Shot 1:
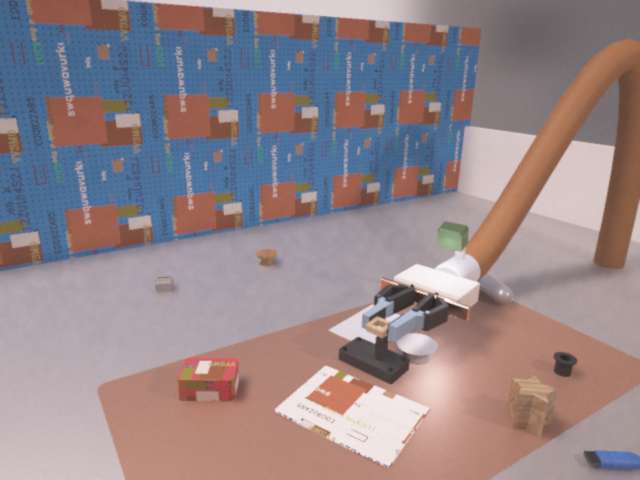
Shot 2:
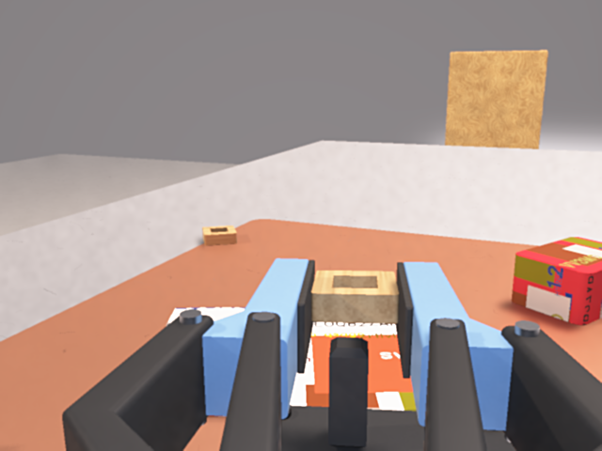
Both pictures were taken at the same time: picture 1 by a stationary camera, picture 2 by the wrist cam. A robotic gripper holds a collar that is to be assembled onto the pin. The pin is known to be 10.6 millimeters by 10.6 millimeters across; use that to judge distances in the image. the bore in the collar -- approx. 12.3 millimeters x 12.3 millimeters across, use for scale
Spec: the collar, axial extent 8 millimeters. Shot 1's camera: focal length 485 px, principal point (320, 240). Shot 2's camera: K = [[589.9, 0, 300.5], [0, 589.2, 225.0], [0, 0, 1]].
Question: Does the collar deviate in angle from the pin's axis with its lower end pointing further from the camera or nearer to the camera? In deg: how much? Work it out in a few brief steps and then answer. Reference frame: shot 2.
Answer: If it were straight, the collar would be seen about 68° from end-on
It's seen about 71° from end-on
Its upper end leans 71 - 68 = 3° further from the camera, so its lower end points nearer to the camera
=> nearer, 3°

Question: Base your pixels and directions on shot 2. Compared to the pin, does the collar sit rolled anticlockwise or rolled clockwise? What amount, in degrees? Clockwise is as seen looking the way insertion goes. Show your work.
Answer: Across its lower end, its midline runs from (314, 308) to (395, 310)
Matched to the pin, that would run from (314, 308) to (395, 310)
So it's rolled about 0°
=> 0°

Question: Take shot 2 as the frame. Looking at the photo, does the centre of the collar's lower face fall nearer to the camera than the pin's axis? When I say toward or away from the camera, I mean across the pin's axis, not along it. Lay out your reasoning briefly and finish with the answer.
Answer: Shot 2: lower end at (354, 309), pin at (349, 342)
Shot 1: lower end at (379, 330), pin at (382, 335)
Let g be the gap along the axis, d the offset away from shot 2's camera, and s the offset to the right in shot 2
s ≈ 1.4 mm
In shot 2 it looks 9.1 mm out along the axis: 0.9 g + 0.43 d = 9.1
In shot 1 it looks 5.5 mm out along the axis: 0.86 g - 0.44 d + 0.26 s = 5.5
Solving: g = 8.1 mm, d = 4.2 mm
=> no
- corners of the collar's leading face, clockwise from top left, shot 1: (365, 331), (376, 322), (393, 329), (382, 338)
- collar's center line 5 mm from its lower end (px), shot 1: (379, 326)
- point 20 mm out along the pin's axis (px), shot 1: (383, 319)
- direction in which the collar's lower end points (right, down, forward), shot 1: [0.01, 0.92, 0.39]
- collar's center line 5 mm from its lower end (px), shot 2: (355, 292)
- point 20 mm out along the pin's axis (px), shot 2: (350, 273)
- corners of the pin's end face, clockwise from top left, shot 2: (337, 336), (361, 337), (361, 348), (336, 347)
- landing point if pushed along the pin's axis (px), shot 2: (354, 336)
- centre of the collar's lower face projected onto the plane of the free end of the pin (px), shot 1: (379, 336)
